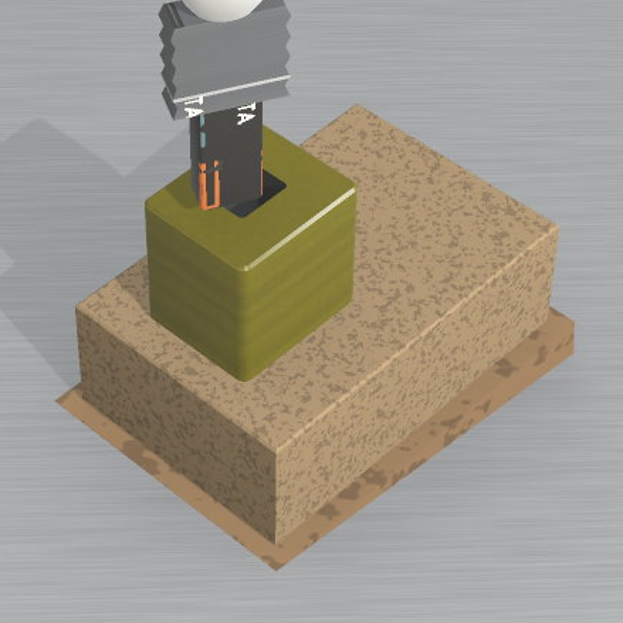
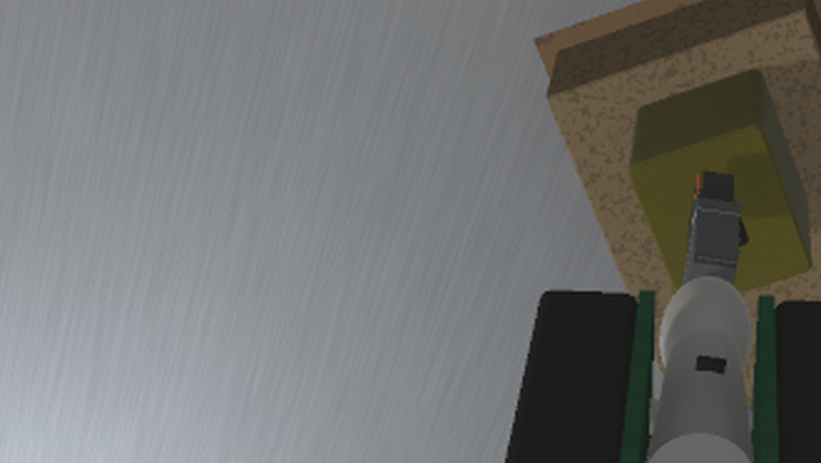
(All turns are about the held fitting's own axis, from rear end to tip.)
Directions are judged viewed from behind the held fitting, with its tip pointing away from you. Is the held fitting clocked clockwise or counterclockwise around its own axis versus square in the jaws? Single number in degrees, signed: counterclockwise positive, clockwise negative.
-7
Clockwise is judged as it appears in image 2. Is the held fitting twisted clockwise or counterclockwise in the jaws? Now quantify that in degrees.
7 degrees clockwise
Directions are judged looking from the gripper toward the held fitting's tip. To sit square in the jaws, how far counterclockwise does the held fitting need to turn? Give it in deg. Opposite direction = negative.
7
